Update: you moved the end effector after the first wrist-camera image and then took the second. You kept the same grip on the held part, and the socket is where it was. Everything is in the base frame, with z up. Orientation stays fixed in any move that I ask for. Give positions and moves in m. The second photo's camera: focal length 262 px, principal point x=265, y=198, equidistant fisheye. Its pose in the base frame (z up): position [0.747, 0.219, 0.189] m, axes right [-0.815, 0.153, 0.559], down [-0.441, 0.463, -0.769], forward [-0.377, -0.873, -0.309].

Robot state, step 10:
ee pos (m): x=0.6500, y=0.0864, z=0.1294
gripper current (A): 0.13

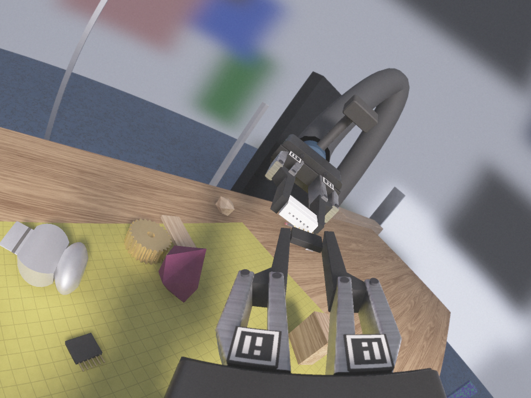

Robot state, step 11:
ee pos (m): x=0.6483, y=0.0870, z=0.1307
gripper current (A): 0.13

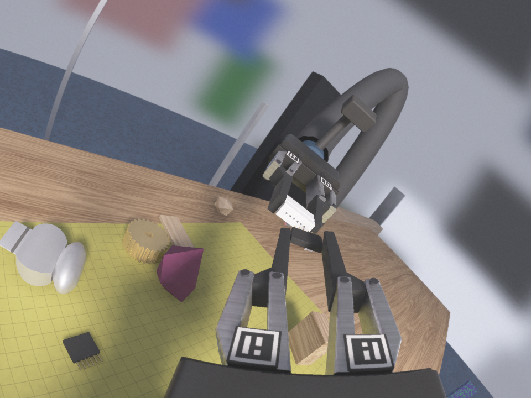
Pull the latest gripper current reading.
0.13 A
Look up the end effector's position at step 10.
x=0.6500, y=0.0864, z=0.1294
